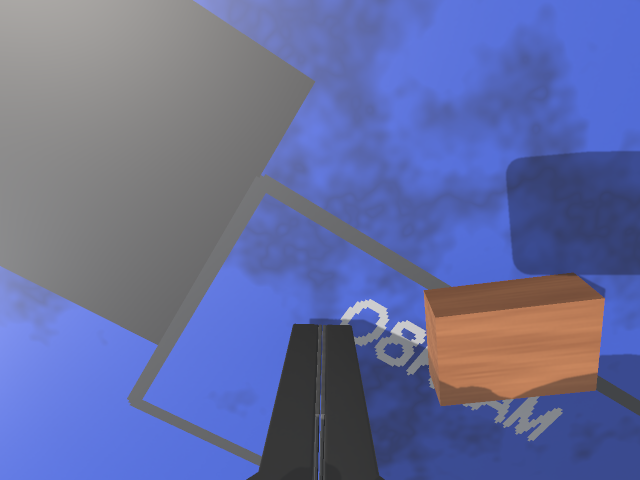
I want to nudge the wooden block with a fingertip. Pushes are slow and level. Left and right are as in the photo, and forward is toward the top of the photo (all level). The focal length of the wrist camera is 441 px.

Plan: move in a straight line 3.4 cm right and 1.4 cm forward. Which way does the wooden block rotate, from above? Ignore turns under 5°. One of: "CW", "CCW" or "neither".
CW

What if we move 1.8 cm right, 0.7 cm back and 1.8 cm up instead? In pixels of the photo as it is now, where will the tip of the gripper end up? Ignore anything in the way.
[410, 446]

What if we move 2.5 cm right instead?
[431, 363]

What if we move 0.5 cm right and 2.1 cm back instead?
[343, 432]
